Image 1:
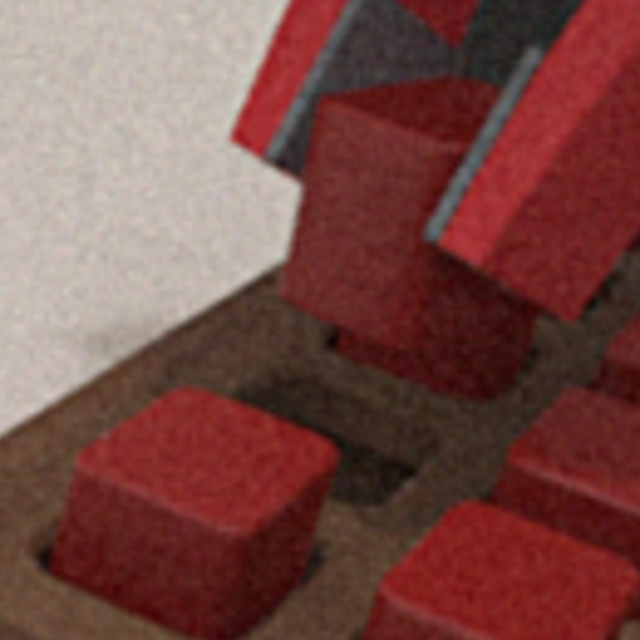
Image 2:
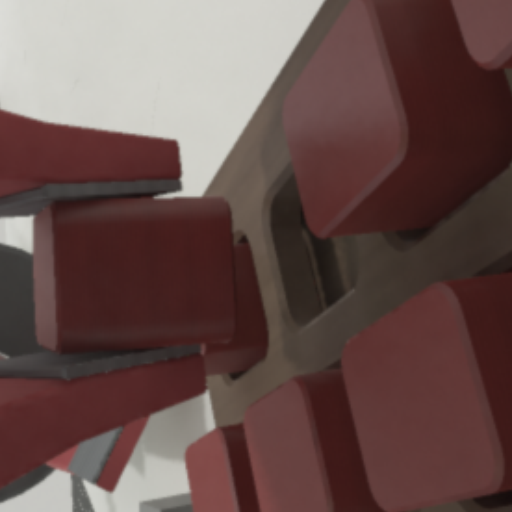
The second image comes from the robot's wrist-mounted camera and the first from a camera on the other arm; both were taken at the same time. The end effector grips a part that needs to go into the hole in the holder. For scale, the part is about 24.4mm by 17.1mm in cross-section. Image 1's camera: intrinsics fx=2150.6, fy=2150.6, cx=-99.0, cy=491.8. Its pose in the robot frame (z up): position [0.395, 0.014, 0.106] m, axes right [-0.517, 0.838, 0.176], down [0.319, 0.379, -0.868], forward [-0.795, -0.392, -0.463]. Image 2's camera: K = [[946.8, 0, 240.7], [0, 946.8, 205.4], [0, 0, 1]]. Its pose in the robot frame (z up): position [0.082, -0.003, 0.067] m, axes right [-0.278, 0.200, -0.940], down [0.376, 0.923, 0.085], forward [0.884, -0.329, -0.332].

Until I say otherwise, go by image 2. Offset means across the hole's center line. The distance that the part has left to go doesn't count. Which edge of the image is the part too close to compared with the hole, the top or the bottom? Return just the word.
bottom
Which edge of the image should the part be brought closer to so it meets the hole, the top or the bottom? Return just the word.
top
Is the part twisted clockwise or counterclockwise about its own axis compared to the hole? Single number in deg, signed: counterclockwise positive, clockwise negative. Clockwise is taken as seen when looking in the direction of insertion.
-17
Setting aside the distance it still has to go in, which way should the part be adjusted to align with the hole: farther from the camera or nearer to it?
Farther
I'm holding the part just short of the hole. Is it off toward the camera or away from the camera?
It's off toward the camera.
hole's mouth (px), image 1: [326, 432]
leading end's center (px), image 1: [406, 306]
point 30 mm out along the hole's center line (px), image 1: [409, 158]
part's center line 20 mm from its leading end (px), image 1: [454, 113]
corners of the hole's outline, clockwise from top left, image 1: [185, 435], [288, 361], [459, 428], [370, 512]
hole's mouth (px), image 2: [304, 238]
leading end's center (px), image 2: [207, 270]
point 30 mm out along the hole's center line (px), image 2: [83, 261]
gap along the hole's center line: 15.0 mm
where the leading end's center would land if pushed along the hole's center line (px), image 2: [316, 257]
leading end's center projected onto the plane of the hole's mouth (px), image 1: [365, 438]
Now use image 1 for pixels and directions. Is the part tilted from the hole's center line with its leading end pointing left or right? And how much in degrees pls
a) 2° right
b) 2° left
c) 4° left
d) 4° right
d
